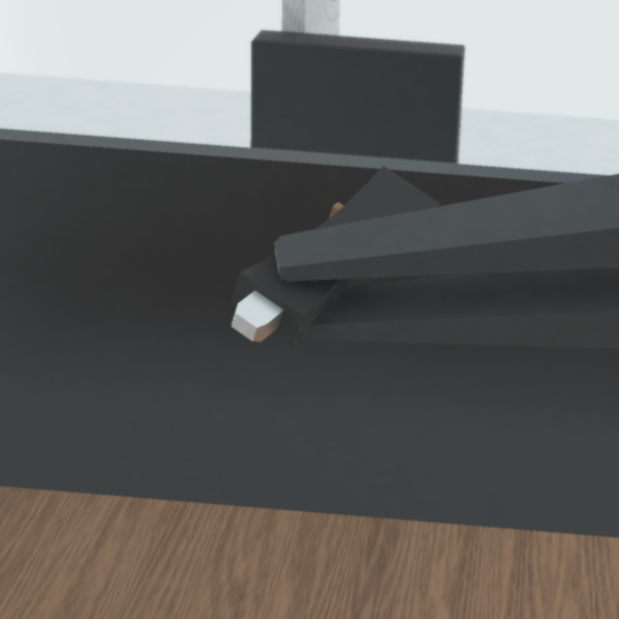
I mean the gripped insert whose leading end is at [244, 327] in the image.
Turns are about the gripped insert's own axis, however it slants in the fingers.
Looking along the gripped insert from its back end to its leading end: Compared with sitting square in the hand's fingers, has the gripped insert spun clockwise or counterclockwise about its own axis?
counterclockwise
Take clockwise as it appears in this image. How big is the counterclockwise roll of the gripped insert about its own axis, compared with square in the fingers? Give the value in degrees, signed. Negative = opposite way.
-20
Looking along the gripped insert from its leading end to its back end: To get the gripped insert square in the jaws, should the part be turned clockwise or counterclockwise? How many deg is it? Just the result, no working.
counterclockwise, 20°
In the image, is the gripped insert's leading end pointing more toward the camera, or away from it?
toward
